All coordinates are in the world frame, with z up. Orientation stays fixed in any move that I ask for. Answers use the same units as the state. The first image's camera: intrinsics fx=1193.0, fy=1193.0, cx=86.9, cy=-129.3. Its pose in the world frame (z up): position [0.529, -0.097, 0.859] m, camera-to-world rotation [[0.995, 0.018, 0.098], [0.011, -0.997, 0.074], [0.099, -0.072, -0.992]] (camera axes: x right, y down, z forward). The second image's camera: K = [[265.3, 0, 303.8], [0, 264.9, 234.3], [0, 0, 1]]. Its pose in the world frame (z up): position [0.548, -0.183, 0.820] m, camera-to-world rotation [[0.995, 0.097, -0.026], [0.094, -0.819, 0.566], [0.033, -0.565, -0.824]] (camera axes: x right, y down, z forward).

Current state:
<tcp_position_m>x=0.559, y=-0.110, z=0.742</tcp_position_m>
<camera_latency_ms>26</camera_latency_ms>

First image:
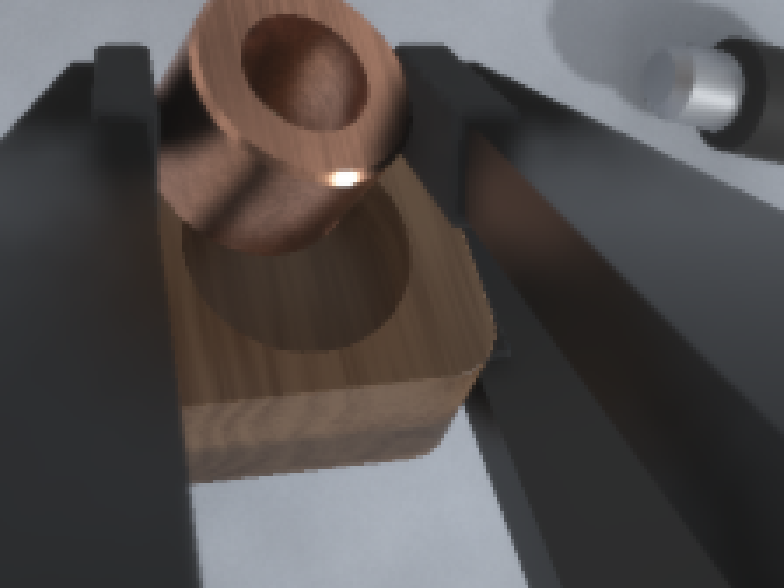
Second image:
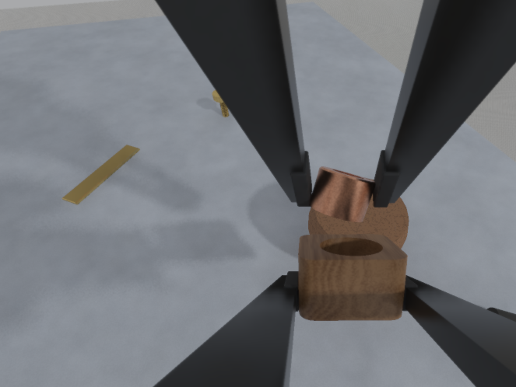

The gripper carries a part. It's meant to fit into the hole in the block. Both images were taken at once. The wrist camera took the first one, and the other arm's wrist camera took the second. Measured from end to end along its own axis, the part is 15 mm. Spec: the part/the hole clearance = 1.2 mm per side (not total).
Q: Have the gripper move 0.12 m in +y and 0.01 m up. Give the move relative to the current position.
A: x=0.000, y=0.120, z=0.010

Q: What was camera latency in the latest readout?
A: 26 ms
